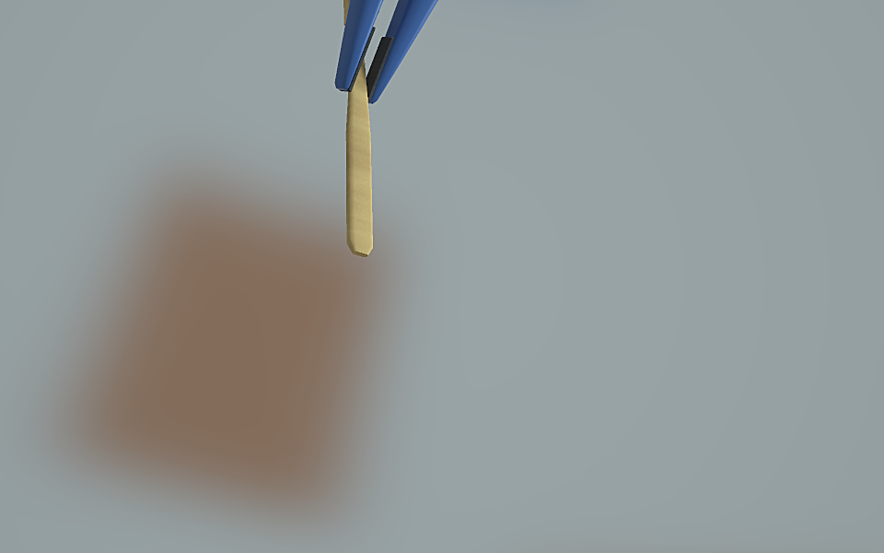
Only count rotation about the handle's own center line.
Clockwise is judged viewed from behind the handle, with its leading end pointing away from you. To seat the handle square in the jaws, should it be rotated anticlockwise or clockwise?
Anticlockwise
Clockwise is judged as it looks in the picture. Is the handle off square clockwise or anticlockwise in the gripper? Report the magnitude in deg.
Anticlockwise, 7.0°
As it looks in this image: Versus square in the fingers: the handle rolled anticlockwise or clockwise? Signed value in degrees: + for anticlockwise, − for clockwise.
7.0
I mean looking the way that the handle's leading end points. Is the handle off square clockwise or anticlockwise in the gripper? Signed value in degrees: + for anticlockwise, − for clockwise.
-7.0
